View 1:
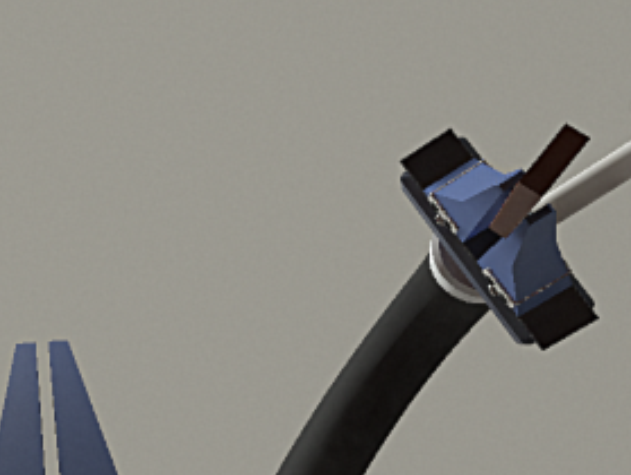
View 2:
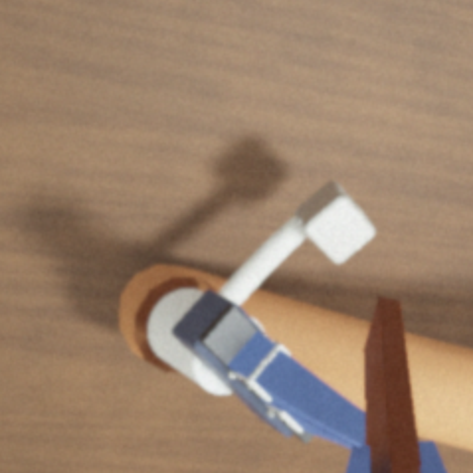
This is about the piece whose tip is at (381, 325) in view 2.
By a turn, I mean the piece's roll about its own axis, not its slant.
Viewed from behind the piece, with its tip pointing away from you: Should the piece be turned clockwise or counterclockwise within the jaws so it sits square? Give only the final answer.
Counterclockwise
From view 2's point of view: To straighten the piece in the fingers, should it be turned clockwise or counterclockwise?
Counterclockwise
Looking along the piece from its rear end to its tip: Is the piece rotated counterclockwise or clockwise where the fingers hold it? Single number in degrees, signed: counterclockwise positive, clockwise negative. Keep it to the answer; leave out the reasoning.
-19.4
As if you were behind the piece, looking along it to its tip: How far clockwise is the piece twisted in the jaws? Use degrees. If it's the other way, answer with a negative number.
+19.4
